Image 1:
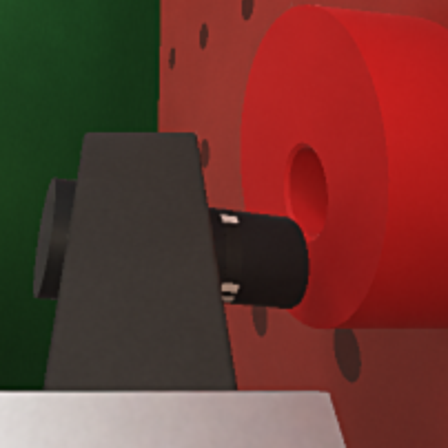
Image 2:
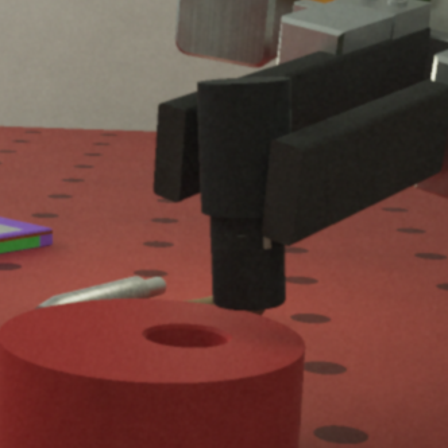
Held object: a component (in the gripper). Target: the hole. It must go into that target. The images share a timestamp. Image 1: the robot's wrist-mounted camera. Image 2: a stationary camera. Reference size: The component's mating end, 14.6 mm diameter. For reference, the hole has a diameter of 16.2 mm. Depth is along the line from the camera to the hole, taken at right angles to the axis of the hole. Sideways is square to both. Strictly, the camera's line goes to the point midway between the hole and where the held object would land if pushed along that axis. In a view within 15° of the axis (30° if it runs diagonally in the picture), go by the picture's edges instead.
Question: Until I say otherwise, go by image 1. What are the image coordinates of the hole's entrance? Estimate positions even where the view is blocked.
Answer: [304, 190]
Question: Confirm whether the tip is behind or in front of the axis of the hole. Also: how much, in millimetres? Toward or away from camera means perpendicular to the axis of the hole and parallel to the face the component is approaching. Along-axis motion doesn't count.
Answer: 4.3 mm in front
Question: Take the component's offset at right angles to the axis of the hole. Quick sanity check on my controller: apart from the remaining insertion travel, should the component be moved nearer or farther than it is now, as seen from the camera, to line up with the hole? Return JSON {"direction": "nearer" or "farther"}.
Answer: {"direction": "farther"}
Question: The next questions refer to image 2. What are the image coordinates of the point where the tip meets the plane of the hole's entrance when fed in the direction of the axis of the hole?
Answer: [247, 332]
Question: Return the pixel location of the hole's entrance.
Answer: [186, 335]
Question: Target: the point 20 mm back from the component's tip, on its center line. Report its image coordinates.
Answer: [246, 203]
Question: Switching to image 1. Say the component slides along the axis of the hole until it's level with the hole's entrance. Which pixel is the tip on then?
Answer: [321, 262]
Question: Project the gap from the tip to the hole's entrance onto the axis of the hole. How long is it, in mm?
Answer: 6.1 mm
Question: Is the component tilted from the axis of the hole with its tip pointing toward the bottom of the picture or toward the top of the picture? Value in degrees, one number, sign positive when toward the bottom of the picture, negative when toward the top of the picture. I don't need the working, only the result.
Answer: 4
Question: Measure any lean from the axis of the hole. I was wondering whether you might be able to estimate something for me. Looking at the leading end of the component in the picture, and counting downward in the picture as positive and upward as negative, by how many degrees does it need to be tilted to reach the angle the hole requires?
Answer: -4°
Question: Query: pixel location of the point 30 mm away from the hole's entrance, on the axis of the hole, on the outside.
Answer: [155, 184]
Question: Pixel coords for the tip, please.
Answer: [290, 261]
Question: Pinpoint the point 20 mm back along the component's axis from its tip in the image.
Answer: [183, 250]
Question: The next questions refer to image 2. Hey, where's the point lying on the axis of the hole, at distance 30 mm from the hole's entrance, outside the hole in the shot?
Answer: [193, 185]
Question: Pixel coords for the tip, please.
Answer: [249, 302]
